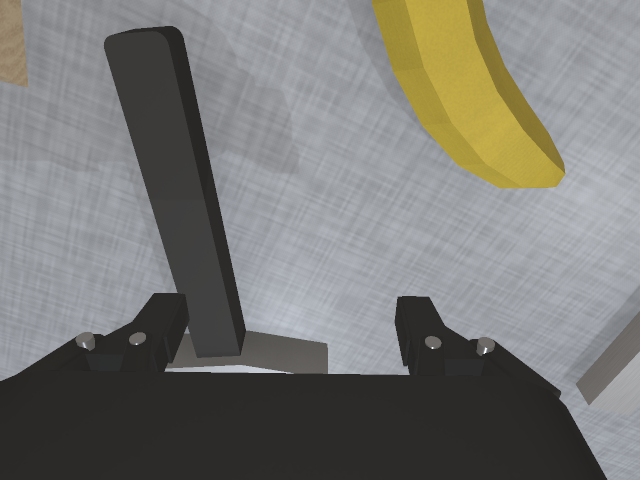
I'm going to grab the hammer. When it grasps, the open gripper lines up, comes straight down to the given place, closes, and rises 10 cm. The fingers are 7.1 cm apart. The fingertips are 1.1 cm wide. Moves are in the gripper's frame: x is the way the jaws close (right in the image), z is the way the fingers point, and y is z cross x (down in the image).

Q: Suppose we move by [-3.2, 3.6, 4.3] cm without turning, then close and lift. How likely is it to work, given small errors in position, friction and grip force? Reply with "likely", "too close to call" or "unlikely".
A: too close to call
